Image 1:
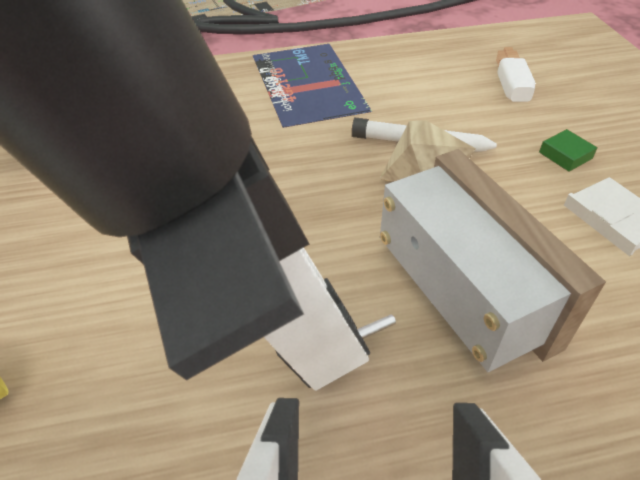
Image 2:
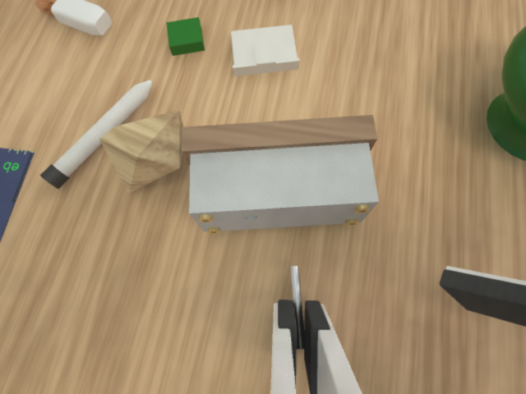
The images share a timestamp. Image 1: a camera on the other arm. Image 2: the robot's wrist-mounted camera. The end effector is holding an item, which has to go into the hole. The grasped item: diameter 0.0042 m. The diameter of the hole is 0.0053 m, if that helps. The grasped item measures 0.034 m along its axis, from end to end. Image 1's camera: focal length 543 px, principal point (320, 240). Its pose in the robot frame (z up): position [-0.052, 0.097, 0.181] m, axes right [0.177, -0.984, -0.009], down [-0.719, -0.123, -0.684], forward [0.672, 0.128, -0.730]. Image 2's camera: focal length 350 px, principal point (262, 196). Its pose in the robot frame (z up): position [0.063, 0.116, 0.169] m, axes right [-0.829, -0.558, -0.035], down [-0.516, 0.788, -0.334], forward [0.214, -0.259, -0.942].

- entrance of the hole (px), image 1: (414, 242)
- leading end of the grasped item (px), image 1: (392, 319)
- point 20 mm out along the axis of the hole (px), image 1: (369, 260)
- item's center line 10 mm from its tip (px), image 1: (369, 329)
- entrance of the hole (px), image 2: (251, 217)
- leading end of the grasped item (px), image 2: (294, 266)
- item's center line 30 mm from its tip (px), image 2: (300, 339)
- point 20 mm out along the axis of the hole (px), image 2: (253, 265)
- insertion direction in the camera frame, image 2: [-0.05, -0.94, 0.34]
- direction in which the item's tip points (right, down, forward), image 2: [-0.05, -0.94, 0.34]
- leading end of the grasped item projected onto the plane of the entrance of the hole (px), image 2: (290, 225)
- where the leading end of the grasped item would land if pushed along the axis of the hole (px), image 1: (434, 300)

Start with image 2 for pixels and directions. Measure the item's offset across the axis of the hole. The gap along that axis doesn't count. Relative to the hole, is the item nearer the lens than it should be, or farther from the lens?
Farther

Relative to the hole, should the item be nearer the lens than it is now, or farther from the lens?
Nearer
